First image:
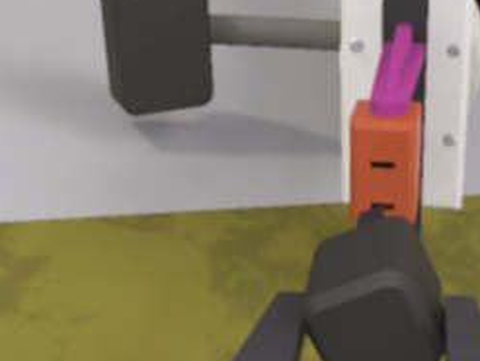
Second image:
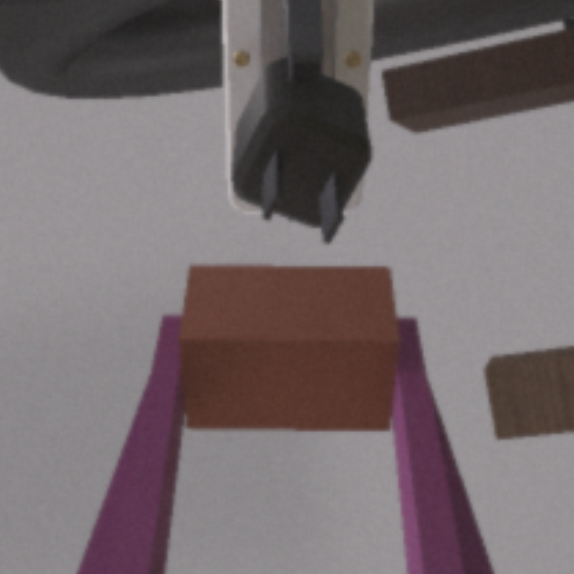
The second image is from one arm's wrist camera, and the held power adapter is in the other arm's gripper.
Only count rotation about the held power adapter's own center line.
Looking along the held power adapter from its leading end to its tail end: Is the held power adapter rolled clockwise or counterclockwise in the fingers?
clockwise
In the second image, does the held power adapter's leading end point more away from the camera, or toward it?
toward
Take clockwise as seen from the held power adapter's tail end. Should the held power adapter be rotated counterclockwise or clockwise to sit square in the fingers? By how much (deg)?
clockwise, 24 degrees
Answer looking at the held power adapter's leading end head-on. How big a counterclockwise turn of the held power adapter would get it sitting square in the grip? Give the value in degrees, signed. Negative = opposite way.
24
